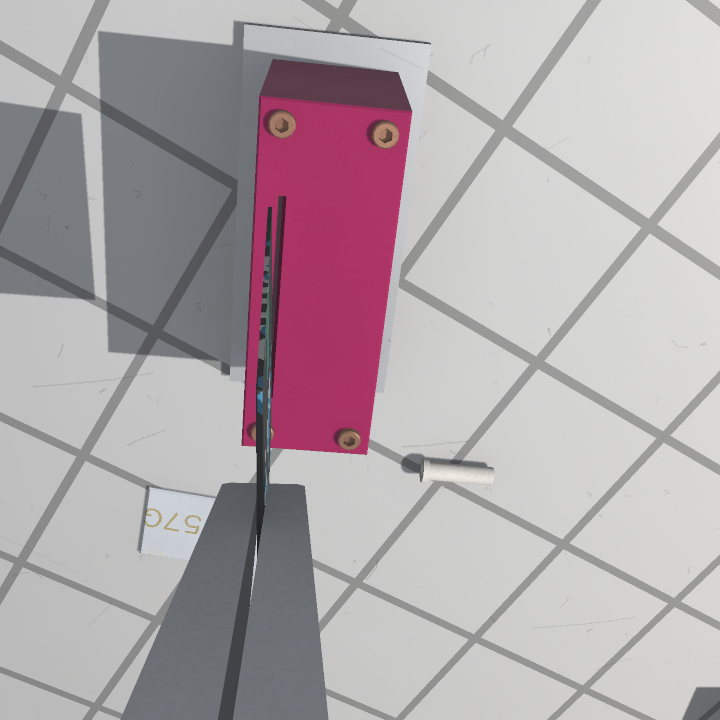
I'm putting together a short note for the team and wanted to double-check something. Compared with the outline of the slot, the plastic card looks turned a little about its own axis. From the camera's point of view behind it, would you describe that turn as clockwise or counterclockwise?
Counterclockwise

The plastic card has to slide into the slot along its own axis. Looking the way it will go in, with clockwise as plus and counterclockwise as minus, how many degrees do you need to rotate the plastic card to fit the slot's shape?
+3°

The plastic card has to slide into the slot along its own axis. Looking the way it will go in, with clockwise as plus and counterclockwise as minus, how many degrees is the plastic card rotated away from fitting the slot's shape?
-3°

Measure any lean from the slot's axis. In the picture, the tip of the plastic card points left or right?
left

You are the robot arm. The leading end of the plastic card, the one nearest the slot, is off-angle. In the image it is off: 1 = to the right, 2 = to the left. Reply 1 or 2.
2

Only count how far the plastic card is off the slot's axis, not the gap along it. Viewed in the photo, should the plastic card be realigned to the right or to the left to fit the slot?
Right

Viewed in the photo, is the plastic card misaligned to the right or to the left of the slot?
Left

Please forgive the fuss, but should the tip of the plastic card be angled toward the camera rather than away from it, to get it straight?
Yes

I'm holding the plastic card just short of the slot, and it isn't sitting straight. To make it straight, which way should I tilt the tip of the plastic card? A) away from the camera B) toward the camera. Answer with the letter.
B

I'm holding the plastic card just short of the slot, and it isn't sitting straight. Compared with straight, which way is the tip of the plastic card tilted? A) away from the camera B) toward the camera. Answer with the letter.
A

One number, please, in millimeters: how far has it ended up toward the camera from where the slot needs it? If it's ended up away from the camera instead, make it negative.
+1 mm

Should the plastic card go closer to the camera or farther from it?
Farther
